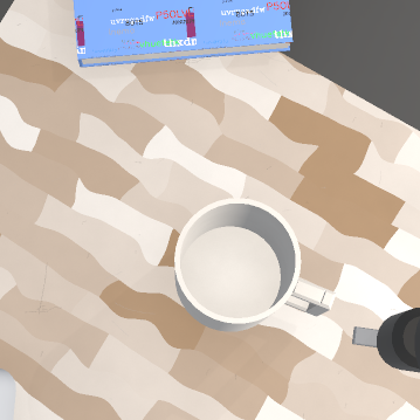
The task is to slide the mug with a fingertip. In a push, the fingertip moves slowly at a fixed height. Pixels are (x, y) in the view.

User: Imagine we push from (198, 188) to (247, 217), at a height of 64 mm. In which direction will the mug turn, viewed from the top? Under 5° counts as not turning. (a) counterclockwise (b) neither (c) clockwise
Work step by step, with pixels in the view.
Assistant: In the view, it goes mostly right.
The center of mass is at (241, 273).
The push's line passes above the center of mass.
Pushing right, above the center of mass, turns it clockwise.
Answer: c
